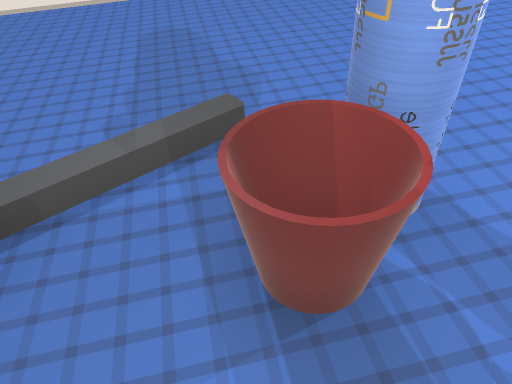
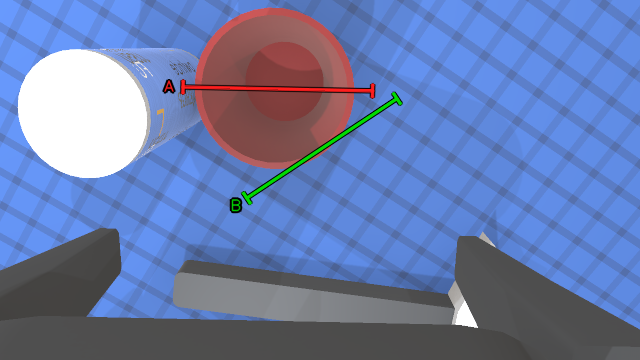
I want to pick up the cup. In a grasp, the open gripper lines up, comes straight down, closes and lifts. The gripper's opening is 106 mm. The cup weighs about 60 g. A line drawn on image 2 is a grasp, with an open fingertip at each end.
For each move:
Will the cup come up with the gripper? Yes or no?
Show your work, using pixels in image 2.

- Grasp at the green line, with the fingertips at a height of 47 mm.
Open fingertips: (246, 198) and (396, 98)
Way in: clear.
The fingers overlap it by 28 mm from their tips.
They only catch its edge, so the first finger pushes it aside.
Answer: No
